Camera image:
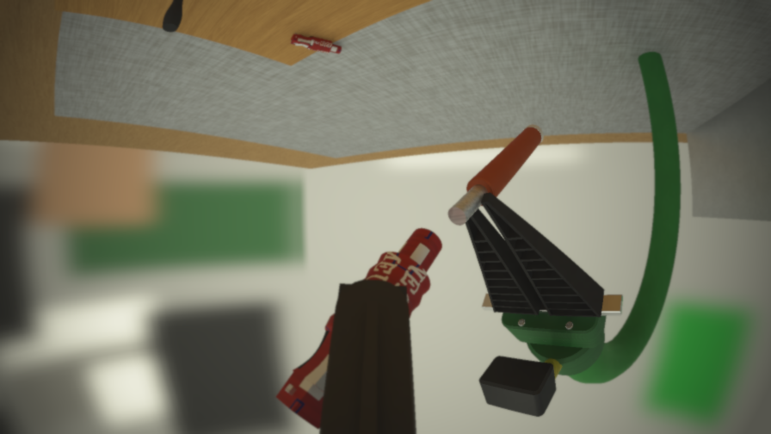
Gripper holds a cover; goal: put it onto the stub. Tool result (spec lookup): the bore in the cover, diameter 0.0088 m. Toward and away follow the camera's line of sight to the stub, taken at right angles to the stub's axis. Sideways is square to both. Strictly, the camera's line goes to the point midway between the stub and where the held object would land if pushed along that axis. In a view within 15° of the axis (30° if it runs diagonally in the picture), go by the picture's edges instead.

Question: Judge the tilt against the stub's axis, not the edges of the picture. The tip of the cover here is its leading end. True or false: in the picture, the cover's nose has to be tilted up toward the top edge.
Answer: False

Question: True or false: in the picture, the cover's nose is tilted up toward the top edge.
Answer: True

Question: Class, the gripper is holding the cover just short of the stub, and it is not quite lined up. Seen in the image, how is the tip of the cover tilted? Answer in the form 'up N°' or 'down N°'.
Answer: up 8°

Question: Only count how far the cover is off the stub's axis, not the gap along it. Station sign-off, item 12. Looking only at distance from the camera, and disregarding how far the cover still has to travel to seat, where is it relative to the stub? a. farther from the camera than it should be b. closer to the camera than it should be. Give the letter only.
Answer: a
